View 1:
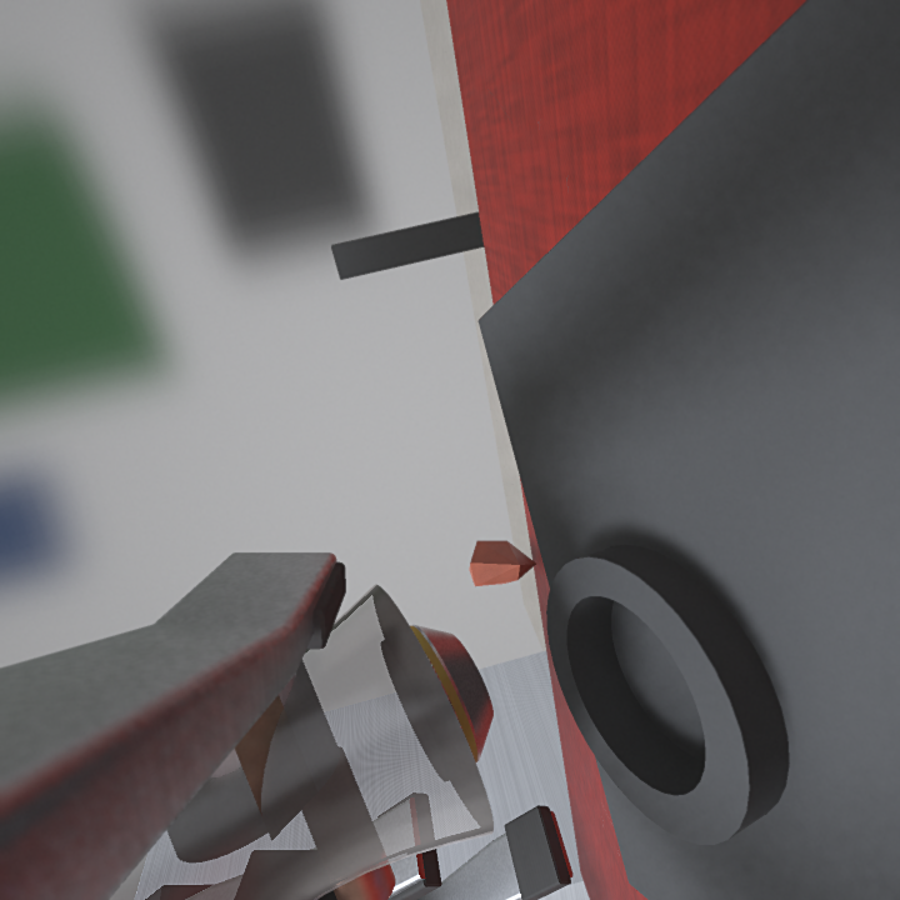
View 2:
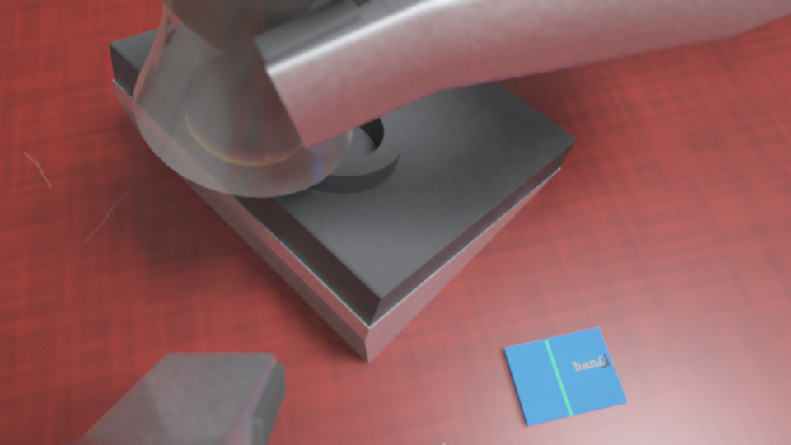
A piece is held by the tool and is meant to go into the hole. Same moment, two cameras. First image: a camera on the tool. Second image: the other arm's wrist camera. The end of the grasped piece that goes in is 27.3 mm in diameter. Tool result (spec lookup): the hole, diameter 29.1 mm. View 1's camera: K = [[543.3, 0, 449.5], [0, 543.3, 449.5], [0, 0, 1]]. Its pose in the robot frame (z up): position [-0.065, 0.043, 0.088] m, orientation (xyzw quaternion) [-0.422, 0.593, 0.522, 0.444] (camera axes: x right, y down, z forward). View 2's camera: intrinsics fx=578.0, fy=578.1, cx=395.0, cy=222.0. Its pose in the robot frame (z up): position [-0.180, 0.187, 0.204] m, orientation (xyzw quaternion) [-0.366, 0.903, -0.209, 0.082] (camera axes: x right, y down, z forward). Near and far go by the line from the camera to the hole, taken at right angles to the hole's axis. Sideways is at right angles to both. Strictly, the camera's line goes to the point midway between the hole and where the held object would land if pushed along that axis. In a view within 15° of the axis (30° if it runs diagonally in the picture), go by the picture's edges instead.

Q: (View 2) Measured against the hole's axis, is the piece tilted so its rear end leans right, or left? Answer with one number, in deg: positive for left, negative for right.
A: -5

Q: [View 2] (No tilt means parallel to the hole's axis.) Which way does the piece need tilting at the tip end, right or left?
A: Right

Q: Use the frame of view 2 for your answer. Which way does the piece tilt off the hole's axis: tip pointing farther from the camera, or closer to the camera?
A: Farther

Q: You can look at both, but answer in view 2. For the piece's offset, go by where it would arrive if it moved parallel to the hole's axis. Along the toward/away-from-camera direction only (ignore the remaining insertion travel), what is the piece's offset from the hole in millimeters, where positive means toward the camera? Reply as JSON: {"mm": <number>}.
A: {"mm": 24}

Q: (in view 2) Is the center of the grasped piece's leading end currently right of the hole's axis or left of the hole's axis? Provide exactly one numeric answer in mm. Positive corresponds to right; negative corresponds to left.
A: -23

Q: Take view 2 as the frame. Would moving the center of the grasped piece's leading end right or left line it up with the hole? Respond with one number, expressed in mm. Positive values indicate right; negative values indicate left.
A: +23
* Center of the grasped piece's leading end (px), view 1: (469,675)
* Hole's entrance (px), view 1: (625,690)
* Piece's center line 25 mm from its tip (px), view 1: (352,743)
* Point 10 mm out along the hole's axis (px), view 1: (571,716)
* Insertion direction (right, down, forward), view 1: [0.90, -0.20, 0.39]
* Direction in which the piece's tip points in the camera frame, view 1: [0.87, -0.35, 0.35]
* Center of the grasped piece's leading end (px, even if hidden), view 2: (245,134)
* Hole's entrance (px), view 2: (335,123)
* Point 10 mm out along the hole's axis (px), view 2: (341,96)
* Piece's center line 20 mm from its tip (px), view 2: (255,75)
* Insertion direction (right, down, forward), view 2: [-0.24, 0.63, 0.74]
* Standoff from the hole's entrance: 12 mm
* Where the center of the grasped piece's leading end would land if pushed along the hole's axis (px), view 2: (243,170)
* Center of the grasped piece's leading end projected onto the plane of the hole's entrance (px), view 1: (522,653)
